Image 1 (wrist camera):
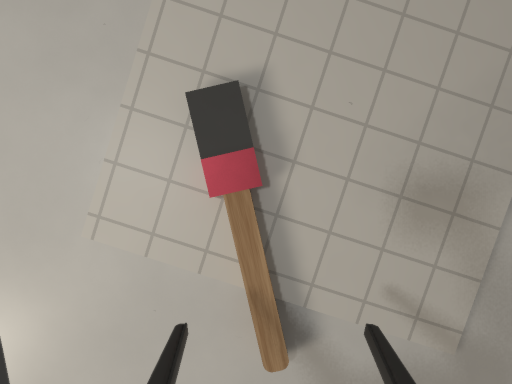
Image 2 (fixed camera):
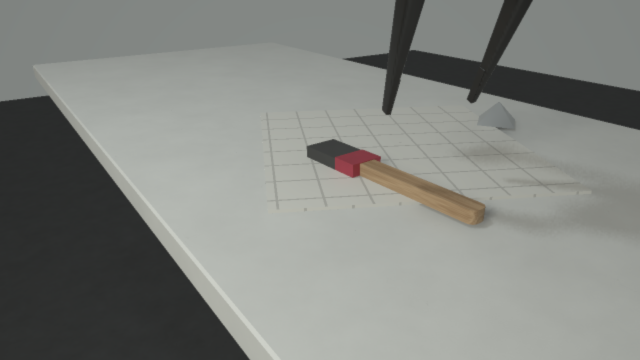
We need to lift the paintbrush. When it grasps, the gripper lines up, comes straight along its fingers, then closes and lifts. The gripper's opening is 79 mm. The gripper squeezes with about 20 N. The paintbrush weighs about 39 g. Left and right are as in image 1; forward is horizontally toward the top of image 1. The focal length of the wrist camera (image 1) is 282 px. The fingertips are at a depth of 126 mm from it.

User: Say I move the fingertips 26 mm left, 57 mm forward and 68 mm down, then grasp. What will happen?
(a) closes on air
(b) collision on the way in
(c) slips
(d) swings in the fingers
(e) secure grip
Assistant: e

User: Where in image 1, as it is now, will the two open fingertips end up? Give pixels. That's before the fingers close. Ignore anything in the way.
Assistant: (172, 193) and (288, 194)

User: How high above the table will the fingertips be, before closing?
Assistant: 8 mm
